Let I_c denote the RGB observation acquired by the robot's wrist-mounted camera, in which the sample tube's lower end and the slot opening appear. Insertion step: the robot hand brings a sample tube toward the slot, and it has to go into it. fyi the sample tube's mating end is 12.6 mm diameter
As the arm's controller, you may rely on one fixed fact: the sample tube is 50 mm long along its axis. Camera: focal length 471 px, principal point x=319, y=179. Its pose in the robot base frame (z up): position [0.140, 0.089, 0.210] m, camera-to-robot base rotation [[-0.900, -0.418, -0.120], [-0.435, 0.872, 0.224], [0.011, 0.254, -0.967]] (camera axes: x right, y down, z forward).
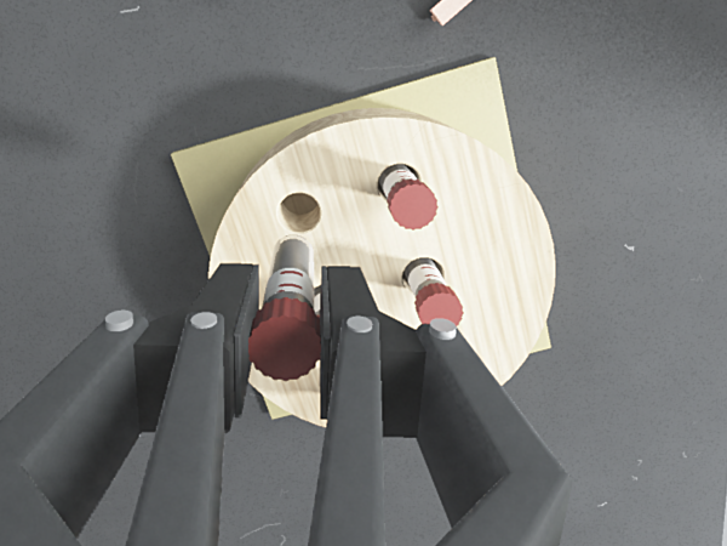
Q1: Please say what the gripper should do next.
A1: It's lined up and straight, so slide it straight in.

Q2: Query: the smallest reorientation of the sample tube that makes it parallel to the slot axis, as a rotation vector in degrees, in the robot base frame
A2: [0, 0, 0]

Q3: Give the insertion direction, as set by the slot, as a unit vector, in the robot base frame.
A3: [0.00, 0.00, -1.00]

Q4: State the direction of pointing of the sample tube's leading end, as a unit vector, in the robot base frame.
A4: [0.01, 0.00, -1.00]

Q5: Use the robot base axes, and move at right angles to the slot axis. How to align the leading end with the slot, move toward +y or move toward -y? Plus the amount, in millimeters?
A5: -y, 1 mm
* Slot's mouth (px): x=298, y=213
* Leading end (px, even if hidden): x=293, y=252
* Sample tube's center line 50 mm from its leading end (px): x=284, y=348
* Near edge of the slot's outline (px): x=301, y=192
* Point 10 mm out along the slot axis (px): x=298, y=221
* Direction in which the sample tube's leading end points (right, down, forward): [-0.02, -0.25, 0.97]
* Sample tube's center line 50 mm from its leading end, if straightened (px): x=282, y=348
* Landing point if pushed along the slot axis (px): x=297, y=214
